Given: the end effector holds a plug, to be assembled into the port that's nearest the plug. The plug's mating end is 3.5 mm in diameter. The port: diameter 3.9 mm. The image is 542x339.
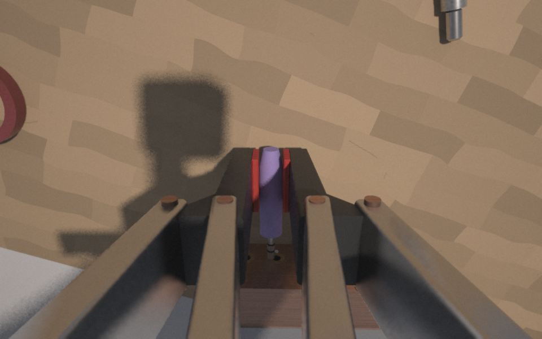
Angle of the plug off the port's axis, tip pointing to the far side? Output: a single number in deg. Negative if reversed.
-3
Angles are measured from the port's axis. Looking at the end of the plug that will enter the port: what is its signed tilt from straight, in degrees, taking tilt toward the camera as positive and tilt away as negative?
3°
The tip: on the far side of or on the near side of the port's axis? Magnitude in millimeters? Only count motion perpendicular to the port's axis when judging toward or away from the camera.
0.5 mm to the near side
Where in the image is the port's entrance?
[276, 258]
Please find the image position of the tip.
[271, 258]
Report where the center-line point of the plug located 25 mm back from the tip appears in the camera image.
[271, 210]
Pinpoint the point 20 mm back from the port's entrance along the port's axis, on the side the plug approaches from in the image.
[277, 221]
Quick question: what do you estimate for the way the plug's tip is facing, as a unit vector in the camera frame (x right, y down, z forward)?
[0.00, 0.93, 0.37]
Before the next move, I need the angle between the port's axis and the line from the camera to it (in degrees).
52
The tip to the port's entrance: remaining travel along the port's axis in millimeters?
0.2 mm
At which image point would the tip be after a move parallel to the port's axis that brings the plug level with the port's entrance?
[270, 258]
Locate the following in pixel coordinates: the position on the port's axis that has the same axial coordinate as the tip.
[276, 257]
